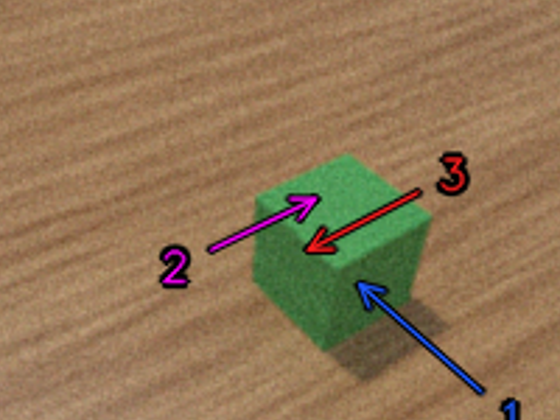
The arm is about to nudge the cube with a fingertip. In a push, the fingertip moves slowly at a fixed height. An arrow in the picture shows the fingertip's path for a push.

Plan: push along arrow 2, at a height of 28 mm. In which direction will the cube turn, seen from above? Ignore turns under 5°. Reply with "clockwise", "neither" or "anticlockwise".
clockwise
